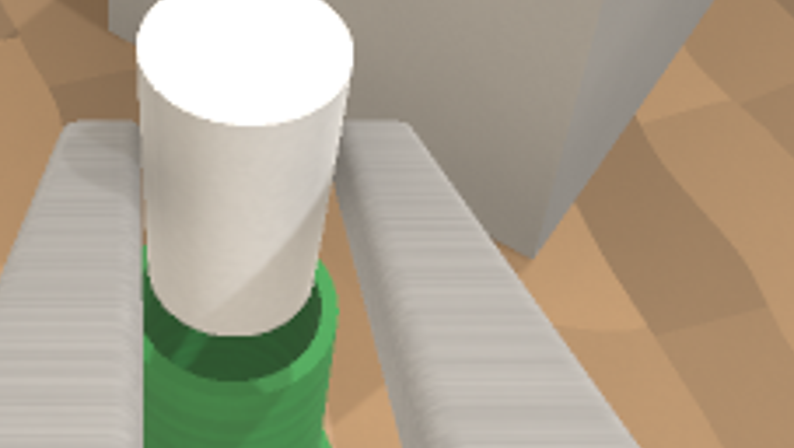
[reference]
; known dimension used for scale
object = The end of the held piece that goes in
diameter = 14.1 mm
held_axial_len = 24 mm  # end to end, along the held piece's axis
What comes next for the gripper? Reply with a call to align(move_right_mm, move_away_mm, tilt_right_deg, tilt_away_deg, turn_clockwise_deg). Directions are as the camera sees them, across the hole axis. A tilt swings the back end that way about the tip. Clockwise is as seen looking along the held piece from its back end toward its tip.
align(0.0, 0.0, 0, 0, 0)

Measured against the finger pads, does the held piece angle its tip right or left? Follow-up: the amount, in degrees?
0 degrees
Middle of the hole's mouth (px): [228, 300]
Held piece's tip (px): [231, 266]
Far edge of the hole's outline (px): [233, 228]
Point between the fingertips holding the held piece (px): [235, 147]
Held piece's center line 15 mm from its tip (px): [239, 136]
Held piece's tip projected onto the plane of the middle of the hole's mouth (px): [228, 300]
